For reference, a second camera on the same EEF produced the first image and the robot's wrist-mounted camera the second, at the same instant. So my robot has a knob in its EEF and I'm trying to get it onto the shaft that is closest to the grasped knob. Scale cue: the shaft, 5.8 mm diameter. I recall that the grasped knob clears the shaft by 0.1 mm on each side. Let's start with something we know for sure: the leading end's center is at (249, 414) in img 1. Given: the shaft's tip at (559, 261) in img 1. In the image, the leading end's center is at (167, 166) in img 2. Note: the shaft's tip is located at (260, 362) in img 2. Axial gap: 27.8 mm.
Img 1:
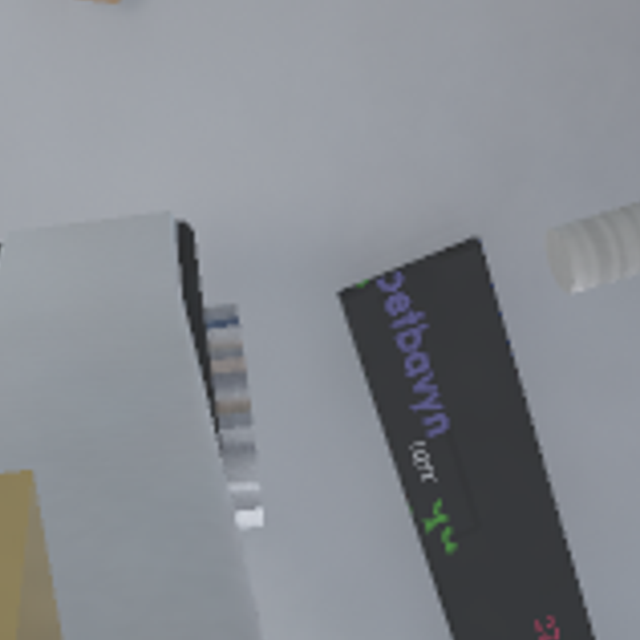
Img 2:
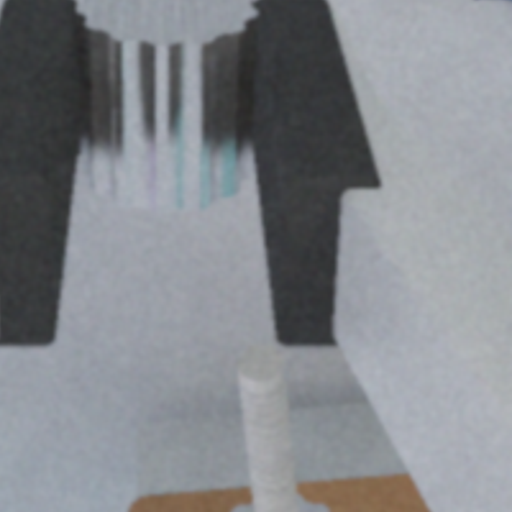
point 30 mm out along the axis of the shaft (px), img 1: (219, 362)
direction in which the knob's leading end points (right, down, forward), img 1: [0.99, -0.12, -0.05]
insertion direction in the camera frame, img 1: [0.96, -0.28, 0.05]
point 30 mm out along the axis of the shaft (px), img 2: (240, 178)
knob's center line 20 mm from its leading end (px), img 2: (167, 9)
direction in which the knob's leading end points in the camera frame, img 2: [0.00, 0.92, 0.40]
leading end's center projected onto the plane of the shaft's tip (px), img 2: (191, 333)
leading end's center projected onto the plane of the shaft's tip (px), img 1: (545, 325)
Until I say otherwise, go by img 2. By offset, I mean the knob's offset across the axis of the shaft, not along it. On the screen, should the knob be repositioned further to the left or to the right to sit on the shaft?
It should be repositioned further to the right.
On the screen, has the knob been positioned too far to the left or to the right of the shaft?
It has been positioned too far to the left.
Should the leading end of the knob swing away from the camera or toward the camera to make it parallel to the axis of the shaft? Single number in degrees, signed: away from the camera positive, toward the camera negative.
8.7
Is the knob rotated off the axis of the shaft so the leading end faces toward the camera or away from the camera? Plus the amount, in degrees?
toward, 8.7°
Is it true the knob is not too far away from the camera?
No
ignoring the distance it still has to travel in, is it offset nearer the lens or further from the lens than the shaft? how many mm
further from the lens, 6 mm
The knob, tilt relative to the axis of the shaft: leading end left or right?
left
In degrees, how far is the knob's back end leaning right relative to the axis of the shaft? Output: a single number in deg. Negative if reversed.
6.9
